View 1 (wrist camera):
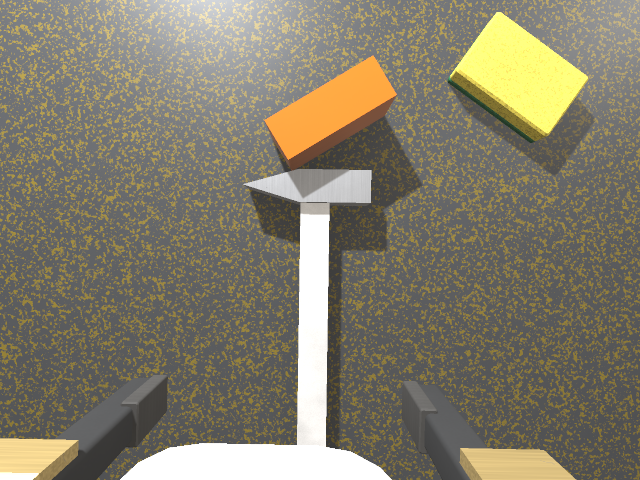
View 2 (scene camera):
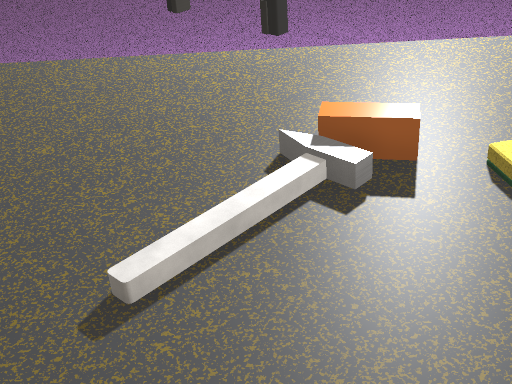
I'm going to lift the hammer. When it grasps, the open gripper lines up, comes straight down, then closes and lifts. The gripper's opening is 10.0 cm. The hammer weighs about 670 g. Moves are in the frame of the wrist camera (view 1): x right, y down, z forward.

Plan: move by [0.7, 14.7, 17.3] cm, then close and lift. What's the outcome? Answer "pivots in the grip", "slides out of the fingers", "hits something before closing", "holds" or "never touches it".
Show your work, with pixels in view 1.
Open fingertips: [257, 469] and [364, 471]
Their height above the table: 1.4 cm
Way in: clear.
The fingers overlap it by 0.8 cm from their tips.
Width at the pads: 2.5 cm
Once gripped, the pads press on it head-on.
Weight: about 670 g
Center of mass: [318, 207], 24.5 cm horizontally from the middle of where it's gripped
That's more twist than the pads can resist.
Answer: pivots in the grip

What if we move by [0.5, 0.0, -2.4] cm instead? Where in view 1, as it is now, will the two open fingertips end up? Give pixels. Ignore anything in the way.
[150, 423] and [430, 429]

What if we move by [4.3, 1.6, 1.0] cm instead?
[271, 419] and [490, 424]

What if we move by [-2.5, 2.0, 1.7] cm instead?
[129, 421] and [340, 425]

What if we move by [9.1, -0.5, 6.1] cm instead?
[364, 339] and [528, 343]

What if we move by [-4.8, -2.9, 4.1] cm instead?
[113, 306] and [296, 311]

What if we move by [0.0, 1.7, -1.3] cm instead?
[153, 451] and [409, 457]

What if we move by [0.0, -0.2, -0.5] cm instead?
[162, 393] and [404, 399]
